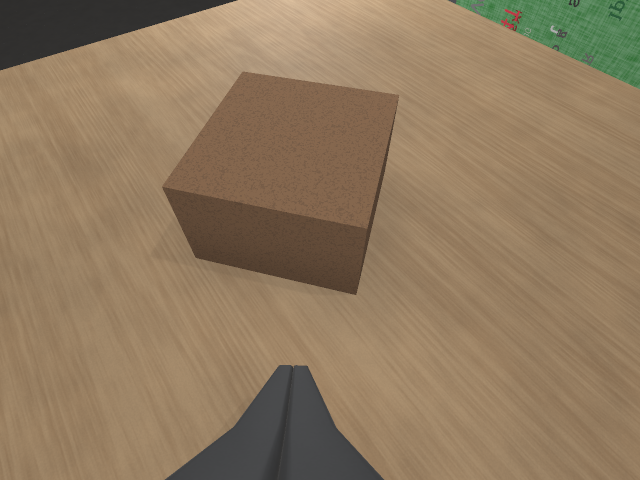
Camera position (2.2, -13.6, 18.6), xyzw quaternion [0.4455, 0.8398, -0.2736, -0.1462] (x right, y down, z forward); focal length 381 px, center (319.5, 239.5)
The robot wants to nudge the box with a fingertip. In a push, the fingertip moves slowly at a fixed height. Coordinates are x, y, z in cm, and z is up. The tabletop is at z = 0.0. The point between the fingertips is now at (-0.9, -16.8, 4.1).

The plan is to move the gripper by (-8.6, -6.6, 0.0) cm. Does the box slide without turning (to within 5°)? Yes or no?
Yes

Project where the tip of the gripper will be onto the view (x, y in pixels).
(290, 170)

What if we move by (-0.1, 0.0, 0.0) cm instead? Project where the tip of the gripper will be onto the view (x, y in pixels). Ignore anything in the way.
(295, 370)

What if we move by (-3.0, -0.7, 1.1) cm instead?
(323, 290)

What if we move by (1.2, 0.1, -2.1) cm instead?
(280, 416)
